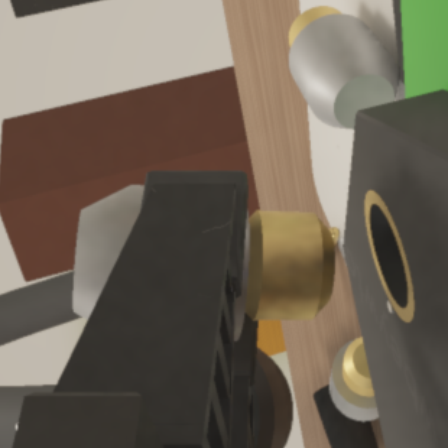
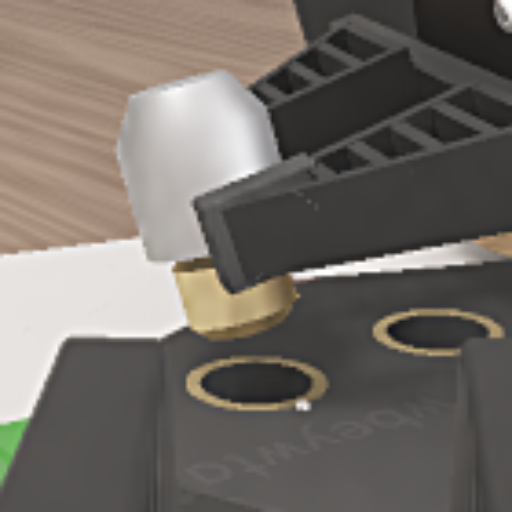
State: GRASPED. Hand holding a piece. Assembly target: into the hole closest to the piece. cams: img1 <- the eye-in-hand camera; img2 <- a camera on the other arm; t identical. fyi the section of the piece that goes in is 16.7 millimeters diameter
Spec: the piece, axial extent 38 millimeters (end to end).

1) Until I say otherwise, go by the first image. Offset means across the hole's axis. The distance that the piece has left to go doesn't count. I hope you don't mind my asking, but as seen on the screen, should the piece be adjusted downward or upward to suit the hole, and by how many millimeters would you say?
Downward, 1 mm
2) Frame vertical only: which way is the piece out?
Toward the top
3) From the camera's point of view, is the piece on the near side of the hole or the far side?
The far side.
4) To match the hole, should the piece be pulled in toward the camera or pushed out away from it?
Pulled in
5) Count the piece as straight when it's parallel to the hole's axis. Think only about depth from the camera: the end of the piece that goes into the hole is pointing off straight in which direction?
Away from the camera
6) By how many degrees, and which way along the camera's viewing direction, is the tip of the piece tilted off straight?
5° away from the camera
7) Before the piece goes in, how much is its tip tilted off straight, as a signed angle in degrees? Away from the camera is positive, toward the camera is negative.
+5°
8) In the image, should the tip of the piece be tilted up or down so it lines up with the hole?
up
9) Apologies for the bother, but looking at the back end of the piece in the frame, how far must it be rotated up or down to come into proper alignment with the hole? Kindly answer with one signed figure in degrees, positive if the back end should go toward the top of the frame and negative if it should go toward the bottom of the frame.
-17°
